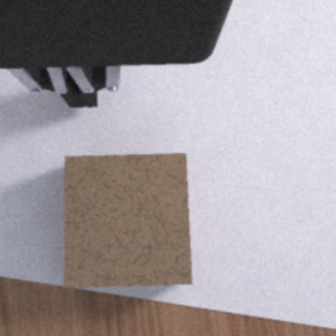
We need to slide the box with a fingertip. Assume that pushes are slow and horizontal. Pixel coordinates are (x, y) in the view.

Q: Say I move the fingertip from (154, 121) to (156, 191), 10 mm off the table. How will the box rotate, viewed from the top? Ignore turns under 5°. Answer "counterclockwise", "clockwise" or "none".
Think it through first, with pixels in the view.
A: In the view, it goes mostly down.
The center of mass is at (127, 219).
The push's line passes right of the center of mass.
Pushing down, right of the center of mass, turns it clockwise.
Answer: clockwise
